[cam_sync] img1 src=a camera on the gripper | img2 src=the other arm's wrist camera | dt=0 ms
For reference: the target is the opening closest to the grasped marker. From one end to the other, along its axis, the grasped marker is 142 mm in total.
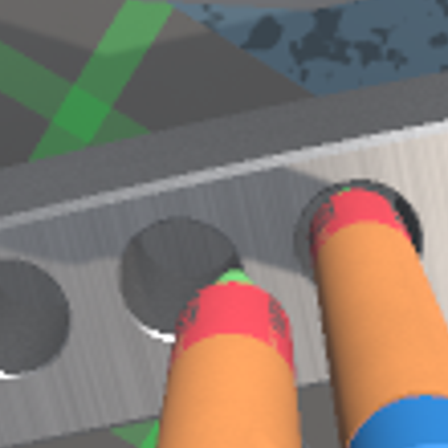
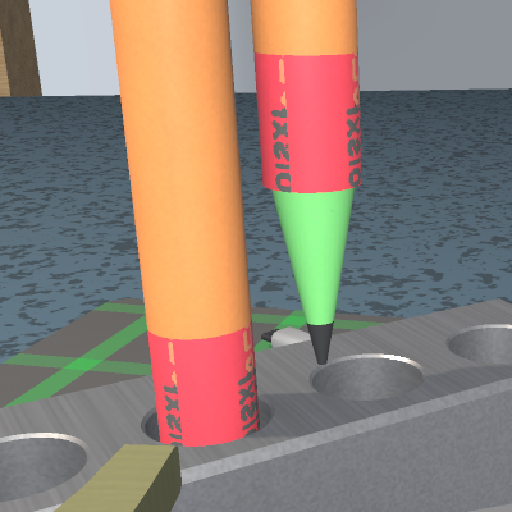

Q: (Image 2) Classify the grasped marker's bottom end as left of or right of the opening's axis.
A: Left

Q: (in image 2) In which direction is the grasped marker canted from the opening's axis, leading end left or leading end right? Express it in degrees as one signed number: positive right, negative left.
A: 0

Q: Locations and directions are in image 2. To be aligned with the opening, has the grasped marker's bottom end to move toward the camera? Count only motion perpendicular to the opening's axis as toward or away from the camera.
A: No

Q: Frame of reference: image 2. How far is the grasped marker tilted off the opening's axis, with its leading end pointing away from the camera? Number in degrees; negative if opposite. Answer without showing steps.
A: 0
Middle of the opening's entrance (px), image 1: [180, 280]
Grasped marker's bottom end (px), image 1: [235, 269]
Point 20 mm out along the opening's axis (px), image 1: [174, 317]
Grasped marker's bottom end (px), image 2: [322, 363]
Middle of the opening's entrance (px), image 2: [367, 375]
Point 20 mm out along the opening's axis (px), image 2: [364, 278]
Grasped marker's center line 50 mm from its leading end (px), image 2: [308, 90]
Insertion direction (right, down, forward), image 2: [-0.02, 0.94, 0.33]
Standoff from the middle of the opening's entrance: 0.006 m
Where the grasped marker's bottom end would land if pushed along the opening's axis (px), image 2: [323, 390]
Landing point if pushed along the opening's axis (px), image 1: [235, 260]

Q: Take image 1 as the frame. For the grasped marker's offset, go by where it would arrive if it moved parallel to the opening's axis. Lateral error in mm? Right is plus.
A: 9 mm
